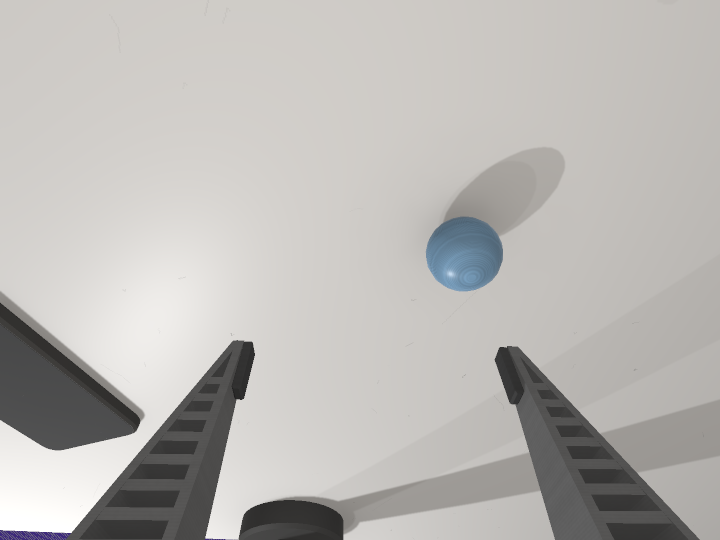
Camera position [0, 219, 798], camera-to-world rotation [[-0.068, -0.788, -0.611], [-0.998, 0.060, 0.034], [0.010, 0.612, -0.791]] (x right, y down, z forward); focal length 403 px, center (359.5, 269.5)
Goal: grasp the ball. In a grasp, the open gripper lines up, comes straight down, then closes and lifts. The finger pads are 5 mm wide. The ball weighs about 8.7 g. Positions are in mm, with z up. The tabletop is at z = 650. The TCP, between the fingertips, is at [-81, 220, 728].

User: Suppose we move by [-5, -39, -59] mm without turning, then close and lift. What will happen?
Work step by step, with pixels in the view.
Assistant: Open fingertips: [391, 230] and [555, 235]
Their height above the table: 19 mm
Way in: clear.
The fingers overlap it by 7 mm from their tips.
They meet a corner or a slope.
That's too steep for friction to hold.
Answer: It slips out as the fingers close.

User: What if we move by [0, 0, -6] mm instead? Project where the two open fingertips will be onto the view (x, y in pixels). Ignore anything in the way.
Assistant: [258, 330] and [490, 335]

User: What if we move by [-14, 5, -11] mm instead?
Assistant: [255, 350] and [462, 355]

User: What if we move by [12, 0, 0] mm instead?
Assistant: [243, 314] and [502, 320]

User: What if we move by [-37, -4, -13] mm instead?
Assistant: [299, 390] and [482, 394]

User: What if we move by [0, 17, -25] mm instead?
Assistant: [214, 289] and [418, 294]

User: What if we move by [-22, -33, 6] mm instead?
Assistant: [386, 412] and [610, 415]
